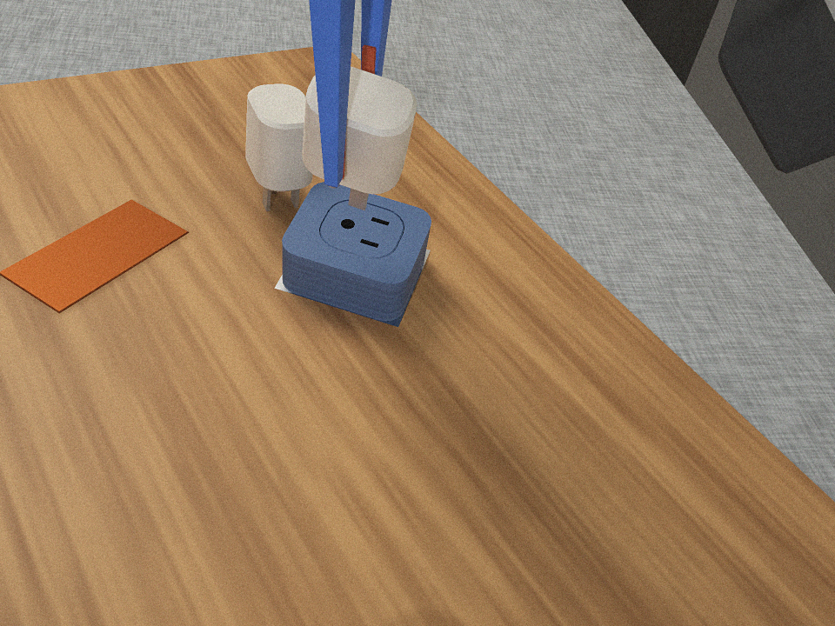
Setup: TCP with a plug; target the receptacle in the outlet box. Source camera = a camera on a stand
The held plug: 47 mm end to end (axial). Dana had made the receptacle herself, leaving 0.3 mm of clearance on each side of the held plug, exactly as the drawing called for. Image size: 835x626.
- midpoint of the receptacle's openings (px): (362, 228)
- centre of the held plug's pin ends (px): (349, 189)
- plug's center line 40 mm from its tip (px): (360, 112)
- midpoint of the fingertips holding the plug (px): (351, 152)
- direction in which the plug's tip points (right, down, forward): [-0.16, 0.49, 0.86]
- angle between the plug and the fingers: 17°
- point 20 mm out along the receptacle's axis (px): (366, 189)
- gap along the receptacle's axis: 23.0 mm
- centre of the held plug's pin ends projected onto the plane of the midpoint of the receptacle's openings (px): (345, 234)
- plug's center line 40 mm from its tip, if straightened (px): (356, 97)

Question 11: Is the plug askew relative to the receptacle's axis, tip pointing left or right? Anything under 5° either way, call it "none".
none

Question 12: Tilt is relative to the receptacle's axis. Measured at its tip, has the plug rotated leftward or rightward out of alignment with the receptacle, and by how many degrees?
Leftward, 3°

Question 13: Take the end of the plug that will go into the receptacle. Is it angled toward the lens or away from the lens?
Away from the lens

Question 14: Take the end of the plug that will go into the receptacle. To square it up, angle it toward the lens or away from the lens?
Toward the lens

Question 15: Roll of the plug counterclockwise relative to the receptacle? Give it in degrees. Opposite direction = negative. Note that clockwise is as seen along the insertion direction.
2

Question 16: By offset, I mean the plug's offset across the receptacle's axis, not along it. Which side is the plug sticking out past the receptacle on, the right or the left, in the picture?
left

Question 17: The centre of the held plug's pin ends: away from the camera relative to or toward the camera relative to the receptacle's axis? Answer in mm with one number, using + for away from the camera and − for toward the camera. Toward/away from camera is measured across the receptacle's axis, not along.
-3.8

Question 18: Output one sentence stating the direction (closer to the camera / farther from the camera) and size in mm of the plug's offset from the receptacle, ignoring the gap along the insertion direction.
The plug is 3.8 mm closer to the camera.
